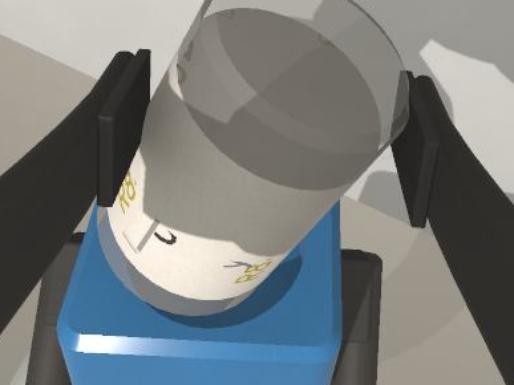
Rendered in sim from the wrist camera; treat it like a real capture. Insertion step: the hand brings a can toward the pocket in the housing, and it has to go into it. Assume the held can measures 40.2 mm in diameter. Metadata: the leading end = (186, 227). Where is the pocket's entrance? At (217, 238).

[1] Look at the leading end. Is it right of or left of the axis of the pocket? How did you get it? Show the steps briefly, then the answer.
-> Leading end at (186, 227), pocket at (217, 238)
Gap along the axis ≈ 7.7 mm
Pushed straight in, it lands at (187, 245)
Its miss has a component of 30.2 px left
Scale that way ≈ 4.42 px/mm
Offset = 30.2 / 4.42 = 6.8 mm
So: left
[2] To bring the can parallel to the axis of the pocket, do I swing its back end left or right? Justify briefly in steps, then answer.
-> Leading end at (186, 227)
50 mm back along its center line: (285, 89)
If it were straight, that would be at (181, 64)
The difference has a component of 103.4 px right
At about 5.69 px/mm, that's 103.4 / 5.69 = 18.2 mm
Its back end leans asin(18.2 / 50) = 21° that way, so its leading end points left
So: left
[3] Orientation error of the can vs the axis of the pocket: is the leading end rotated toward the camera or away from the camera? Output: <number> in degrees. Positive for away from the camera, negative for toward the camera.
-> 4
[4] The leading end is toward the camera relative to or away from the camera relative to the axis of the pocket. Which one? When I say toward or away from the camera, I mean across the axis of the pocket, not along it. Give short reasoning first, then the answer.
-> Leading end at (186, 227), pocket at (217, 238)
Gap along the axis ≈ 7.7 mm
Pushed straight in, it lands at (187, 245)
Its miss has a component of 4.9 px toward the camera
Scale that way ≈ 3.93 px/mm
Offset = 4.9 / 3.93 = 1.2 mm
So: toward
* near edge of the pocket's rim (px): (219, 327)
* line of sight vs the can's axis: 34 deg
